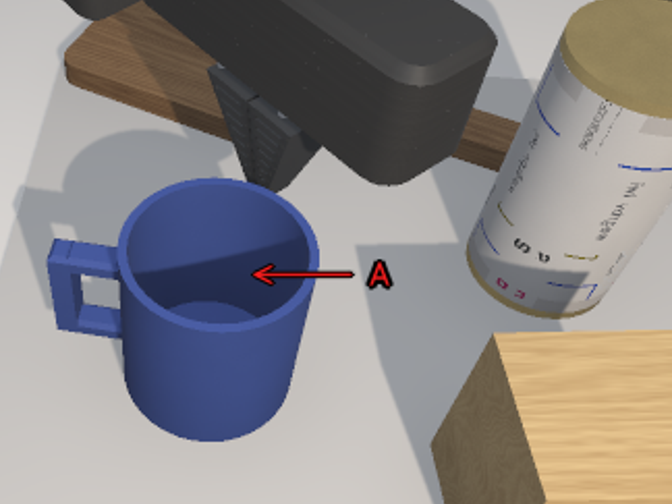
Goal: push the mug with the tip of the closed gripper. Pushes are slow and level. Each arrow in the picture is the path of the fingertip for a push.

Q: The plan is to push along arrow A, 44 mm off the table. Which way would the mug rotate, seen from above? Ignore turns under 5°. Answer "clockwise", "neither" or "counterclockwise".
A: counterclockwise
